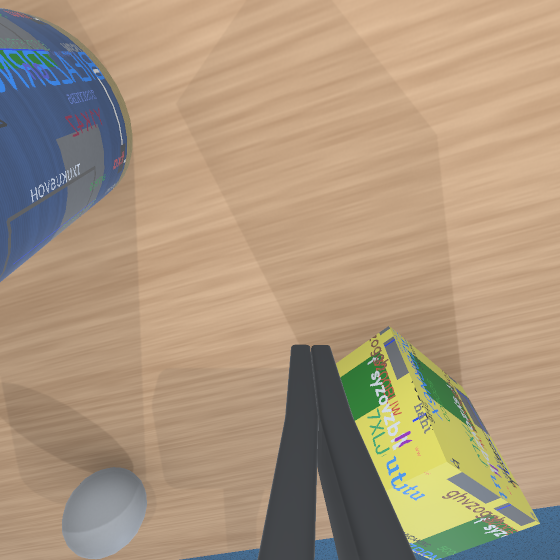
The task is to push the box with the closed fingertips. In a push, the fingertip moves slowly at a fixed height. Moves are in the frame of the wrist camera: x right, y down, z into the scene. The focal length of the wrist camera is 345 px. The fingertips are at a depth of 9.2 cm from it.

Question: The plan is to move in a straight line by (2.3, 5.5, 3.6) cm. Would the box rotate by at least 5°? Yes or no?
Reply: Yes

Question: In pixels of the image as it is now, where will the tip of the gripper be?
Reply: (362, 492)

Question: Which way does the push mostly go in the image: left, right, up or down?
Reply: down

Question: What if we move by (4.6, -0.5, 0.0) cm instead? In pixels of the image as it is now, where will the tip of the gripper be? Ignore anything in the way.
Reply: (482, 350)

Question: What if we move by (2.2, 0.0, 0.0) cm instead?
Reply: (390, 367)
